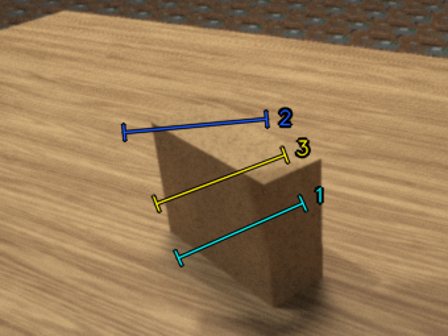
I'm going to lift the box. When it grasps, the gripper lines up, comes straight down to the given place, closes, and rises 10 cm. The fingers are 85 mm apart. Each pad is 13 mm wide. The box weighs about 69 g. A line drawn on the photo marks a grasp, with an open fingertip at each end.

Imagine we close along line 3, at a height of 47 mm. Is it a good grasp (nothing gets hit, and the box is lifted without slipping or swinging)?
Yes.
